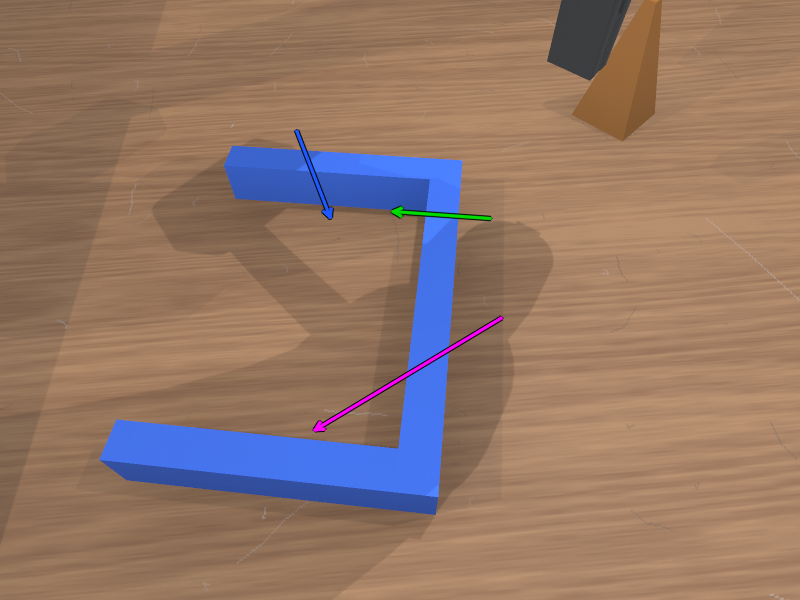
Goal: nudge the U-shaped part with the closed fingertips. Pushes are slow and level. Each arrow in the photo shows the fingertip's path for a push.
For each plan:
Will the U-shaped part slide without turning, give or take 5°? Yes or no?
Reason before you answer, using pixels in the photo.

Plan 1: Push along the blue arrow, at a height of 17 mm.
Center of mass: (358, 302)
Path: (296, 131) to (330, 217)
Looking along the push, its line passes 1 mm left of the center of mass.
That leaves almost no lever to turn it.
Answer: Yes
